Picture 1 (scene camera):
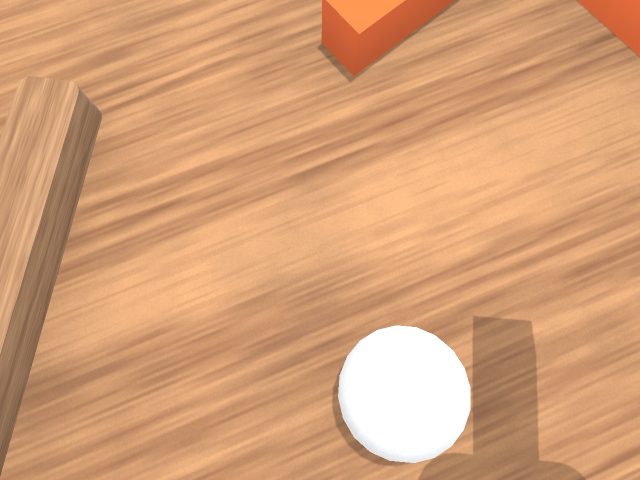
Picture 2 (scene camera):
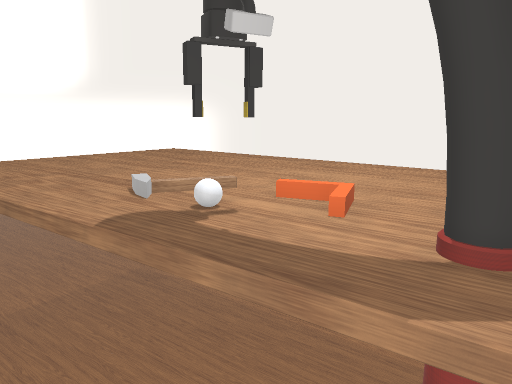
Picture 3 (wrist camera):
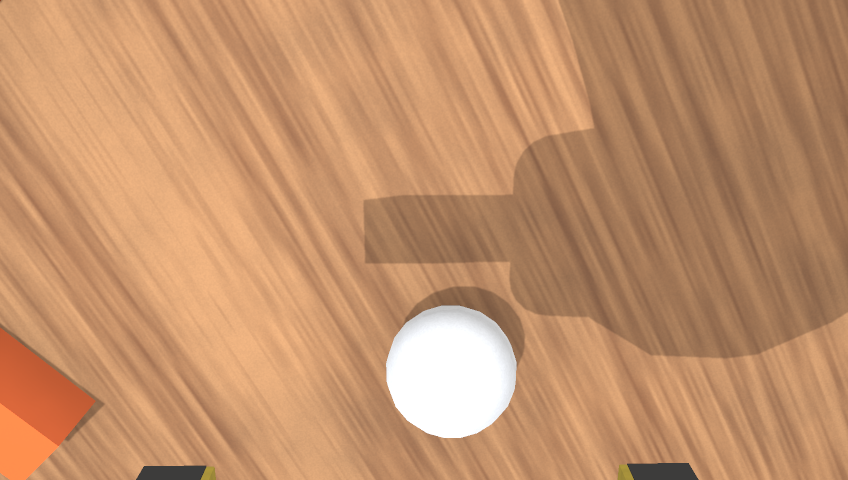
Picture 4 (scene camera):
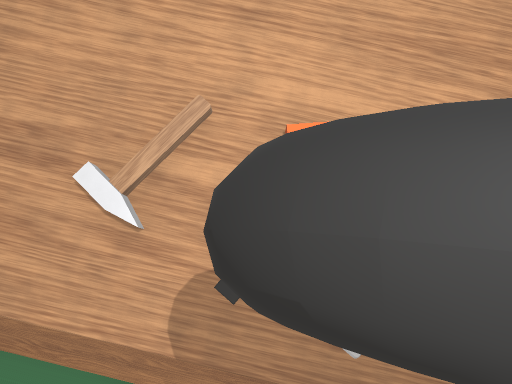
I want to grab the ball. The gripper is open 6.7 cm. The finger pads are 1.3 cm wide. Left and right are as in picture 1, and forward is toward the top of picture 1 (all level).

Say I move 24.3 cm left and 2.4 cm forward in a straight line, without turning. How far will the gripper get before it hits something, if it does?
All the way
